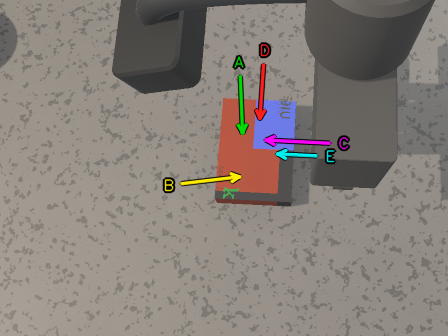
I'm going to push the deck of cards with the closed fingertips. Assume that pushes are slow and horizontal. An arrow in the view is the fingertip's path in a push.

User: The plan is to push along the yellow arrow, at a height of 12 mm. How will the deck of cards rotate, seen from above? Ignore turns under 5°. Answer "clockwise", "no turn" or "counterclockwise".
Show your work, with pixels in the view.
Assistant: The push goes from (181, 183) to (239, 176).
In the view, it goes mostly right.
The center of mass is at (256, 152).
The push's line passes below the center of mass.
Pushing right, below the center of mass, turns it counterclockwise.
Answer: counterclockwise
